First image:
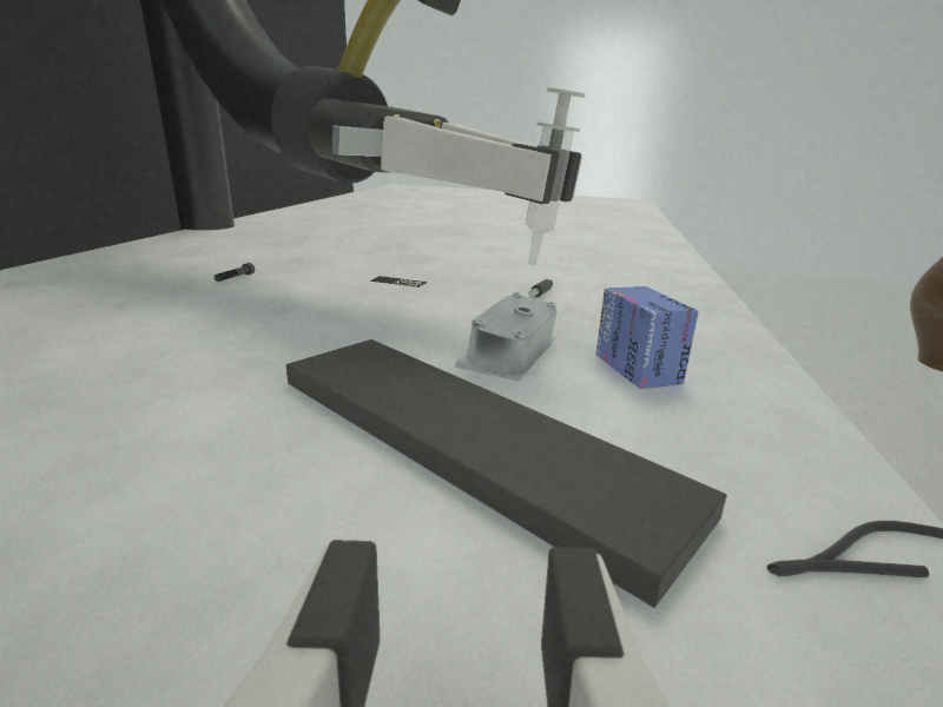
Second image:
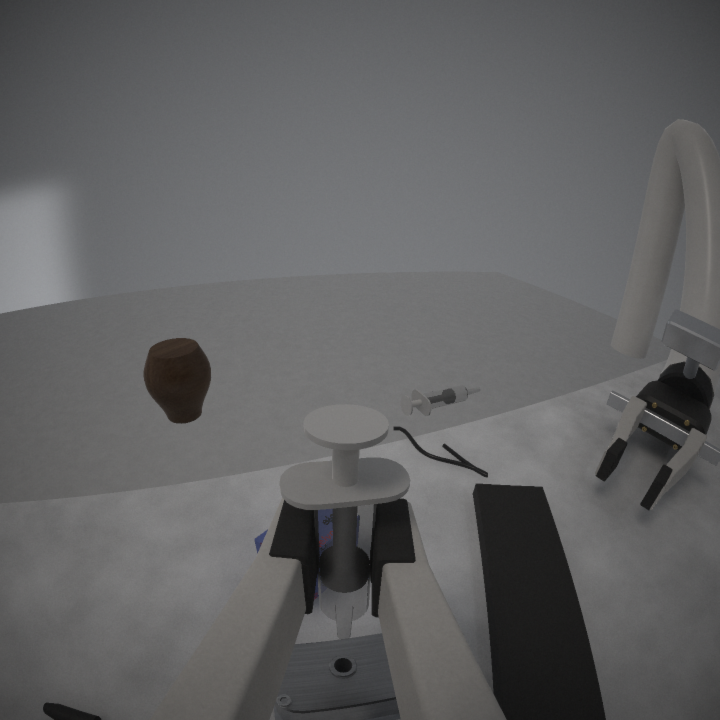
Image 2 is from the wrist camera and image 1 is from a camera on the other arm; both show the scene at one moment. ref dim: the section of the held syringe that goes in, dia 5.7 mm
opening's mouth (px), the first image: [524, 309]
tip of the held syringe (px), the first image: [532, 264]
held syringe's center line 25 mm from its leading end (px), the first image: [541, 217]
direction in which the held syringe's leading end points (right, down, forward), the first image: [-0.15, 0.90, 0.41]
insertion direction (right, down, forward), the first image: [-0.15, 0.90, 0.41]
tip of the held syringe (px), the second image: [343, 634]
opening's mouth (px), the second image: [343, 665]
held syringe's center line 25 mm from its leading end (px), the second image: [344, 593]
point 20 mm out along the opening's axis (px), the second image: [343, 642]
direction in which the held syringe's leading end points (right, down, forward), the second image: [-0.03, 0.95, 0.32]
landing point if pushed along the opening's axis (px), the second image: [343, 666]
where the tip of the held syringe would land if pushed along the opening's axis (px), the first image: [523, 309]
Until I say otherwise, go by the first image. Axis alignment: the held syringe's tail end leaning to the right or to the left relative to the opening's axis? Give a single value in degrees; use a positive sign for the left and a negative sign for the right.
0
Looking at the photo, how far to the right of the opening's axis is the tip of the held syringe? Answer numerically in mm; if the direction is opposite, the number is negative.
-0.4
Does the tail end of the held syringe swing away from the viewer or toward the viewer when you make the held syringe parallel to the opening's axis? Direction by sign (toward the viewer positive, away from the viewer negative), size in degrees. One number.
0
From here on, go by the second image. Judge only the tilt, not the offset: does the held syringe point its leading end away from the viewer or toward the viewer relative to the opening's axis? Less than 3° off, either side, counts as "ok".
ok
